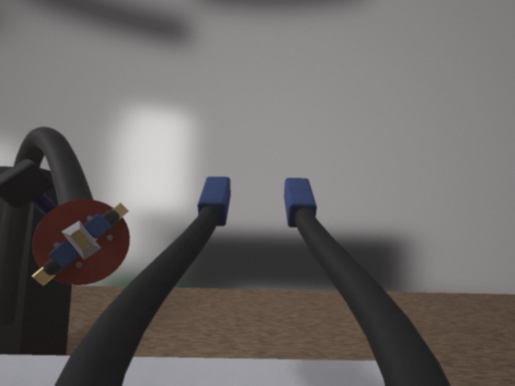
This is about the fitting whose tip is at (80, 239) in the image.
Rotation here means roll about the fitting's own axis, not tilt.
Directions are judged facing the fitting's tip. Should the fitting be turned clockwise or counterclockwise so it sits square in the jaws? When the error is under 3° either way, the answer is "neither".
Counterclockwise
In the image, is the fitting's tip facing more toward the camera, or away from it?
Toward
